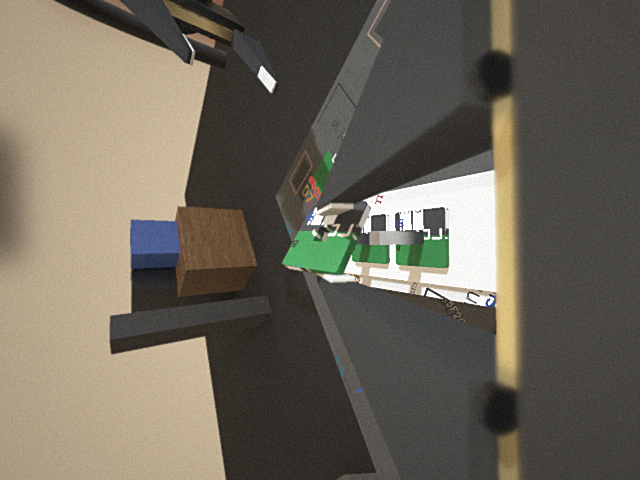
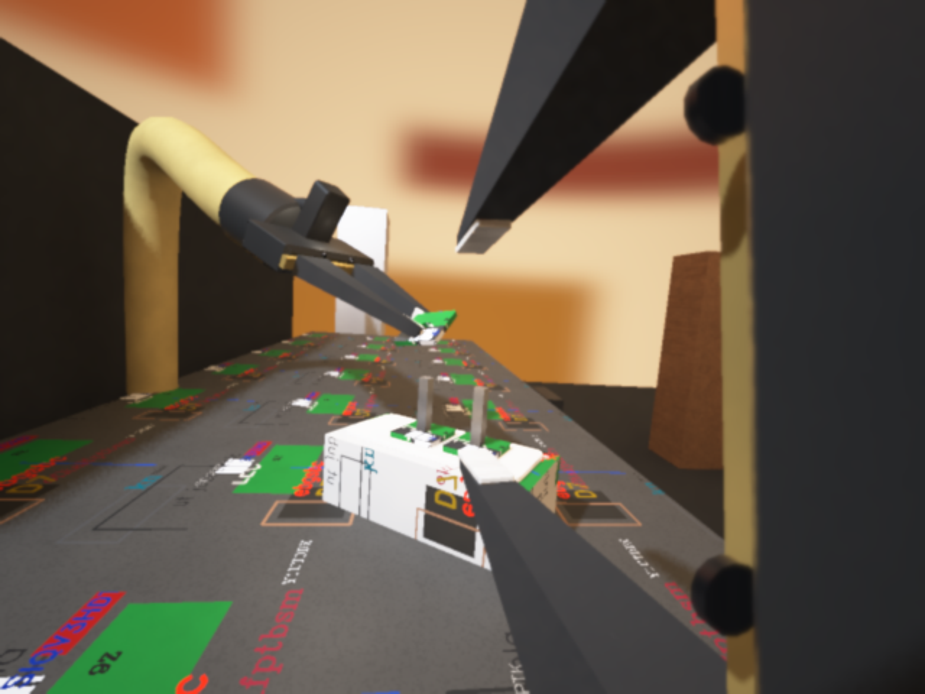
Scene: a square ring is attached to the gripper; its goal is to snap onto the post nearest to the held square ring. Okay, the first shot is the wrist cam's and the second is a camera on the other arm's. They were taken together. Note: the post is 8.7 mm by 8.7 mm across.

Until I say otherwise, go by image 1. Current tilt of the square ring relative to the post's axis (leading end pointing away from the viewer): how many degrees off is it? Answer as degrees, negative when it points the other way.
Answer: +10
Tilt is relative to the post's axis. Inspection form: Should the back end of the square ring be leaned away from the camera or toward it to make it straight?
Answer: The back end should be leaned 10° away from the camera.
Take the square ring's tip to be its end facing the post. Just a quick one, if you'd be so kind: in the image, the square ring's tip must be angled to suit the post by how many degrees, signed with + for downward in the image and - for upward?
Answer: -33°
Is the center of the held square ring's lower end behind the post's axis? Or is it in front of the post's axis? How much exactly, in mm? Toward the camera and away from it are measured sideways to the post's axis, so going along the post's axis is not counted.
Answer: In front, 2.8 mm
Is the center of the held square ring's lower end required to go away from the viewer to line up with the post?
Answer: Yes
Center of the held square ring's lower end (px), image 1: (327, 239)
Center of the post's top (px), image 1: (374, 237)
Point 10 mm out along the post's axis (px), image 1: (362, 237)
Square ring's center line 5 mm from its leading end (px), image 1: (322, 234)
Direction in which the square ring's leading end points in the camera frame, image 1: [0.59, 0.54, 0.60]
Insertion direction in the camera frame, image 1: [0.81, 0.00, 0.58]
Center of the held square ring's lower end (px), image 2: (427, 330)
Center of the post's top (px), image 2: (426, 377)
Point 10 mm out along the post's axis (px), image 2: (427, 365)
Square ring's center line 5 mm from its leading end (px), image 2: (424, 325)
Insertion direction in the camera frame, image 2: [-0.07, 0.99, 0.12]
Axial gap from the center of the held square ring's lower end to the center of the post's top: 38.4 mm
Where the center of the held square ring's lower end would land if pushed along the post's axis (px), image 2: (424, 376)
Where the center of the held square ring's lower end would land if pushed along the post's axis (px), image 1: (377, 239)
